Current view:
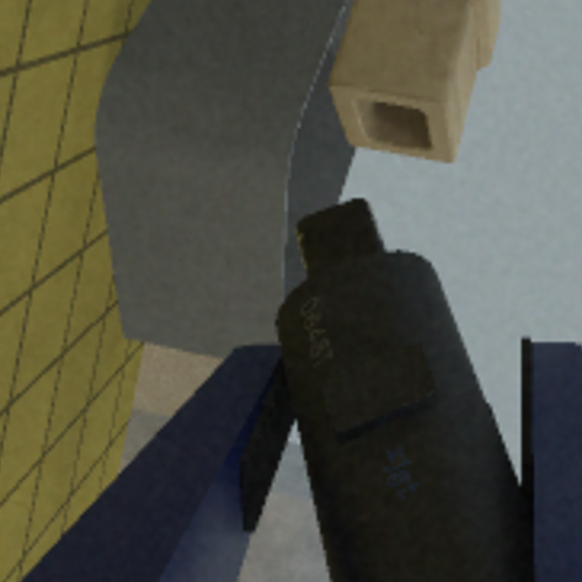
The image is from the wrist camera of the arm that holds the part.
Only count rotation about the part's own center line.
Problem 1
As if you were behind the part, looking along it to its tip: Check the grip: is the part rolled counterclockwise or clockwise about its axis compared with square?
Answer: counterclockwise
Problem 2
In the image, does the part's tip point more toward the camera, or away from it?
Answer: away
